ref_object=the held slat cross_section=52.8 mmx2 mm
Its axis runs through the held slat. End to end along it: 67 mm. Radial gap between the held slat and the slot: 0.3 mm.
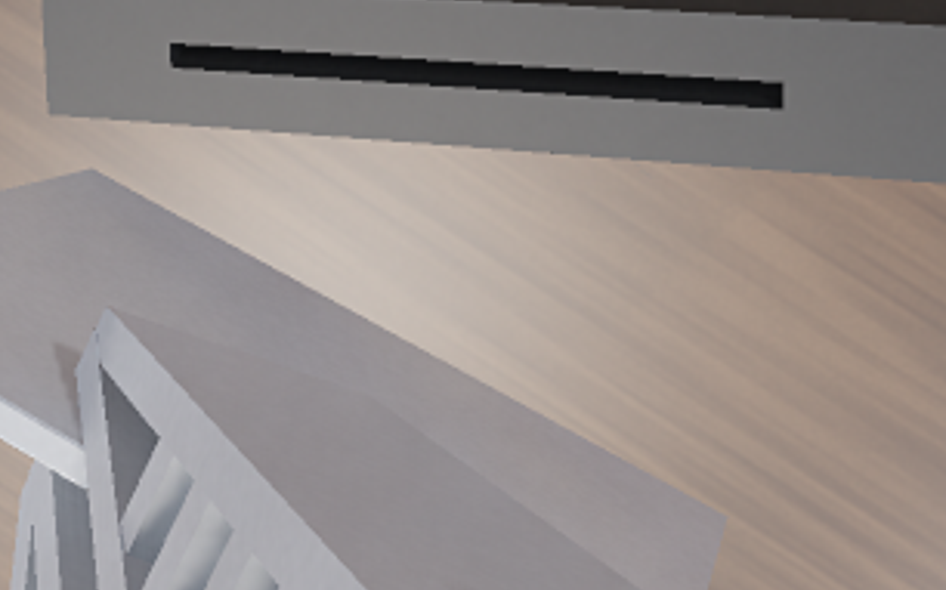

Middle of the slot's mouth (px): (462, 74)
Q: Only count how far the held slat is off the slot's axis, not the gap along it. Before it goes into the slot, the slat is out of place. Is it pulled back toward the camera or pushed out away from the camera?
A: Pushed out
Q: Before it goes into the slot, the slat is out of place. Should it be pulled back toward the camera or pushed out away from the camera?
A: Pulled back
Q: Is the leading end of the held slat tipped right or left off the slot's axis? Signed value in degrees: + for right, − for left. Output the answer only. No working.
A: 6.9
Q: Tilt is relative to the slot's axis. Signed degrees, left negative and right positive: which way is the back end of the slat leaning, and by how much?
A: -6.9°
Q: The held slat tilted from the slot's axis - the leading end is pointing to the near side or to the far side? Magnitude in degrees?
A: Far side, 19.2 degrees
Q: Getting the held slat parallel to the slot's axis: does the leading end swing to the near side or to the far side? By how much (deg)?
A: Near side, 19.2 degrees
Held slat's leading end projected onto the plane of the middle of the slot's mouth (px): (462, 125)
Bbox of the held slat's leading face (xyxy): [85, 169, 724, 538]
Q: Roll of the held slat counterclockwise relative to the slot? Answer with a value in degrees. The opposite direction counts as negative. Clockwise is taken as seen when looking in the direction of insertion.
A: -23.4
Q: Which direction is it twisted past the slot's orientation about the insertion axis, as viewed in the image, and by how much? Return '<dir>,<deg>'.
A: clockwise,23.4
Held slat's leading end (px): (388, 344)
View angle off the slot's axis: 23.9 degrees
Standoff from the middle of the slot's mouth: 41.9 mm
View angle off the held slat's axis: 12.6 degrees
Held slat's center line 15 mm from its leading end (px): (350, 372)
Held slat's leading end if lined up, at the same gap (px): (387, 286)
